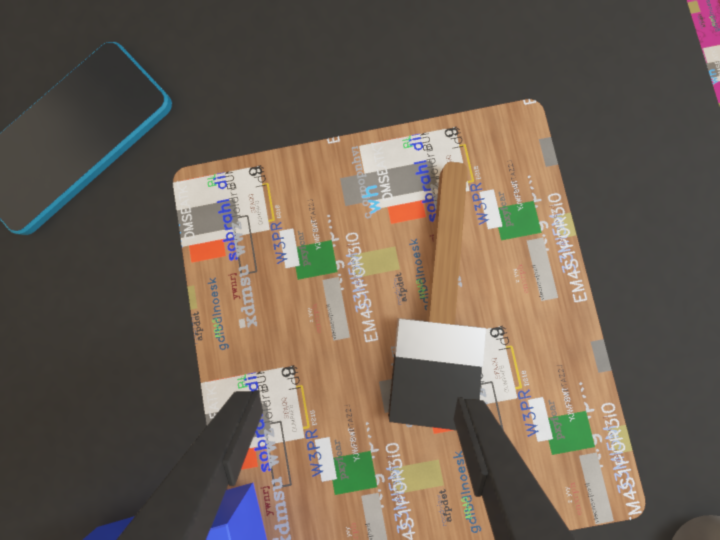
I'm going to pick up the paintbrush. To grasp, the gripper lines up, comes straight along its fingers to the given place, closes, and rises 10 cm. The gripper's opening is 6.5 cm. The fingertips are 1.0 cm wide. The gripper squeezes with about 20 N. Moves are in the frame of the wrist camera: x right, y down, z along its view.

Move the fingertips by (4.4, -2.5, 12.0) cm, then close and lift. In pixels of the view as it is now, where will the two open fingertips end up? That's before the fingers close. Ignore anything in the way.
(375, 296) and (465, 299)

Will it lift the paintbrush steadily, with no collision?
Yes
